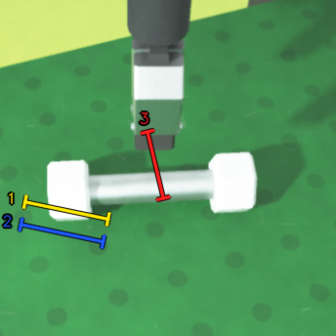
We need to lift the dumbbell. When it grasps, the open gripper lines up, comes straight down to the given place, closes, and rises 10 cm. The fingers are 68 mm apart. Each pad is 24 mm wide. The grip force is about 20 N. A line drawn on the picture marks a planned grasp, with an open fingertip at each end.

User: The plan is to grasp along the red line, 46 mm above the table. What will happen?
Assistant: The fingers miss it, and close on air.
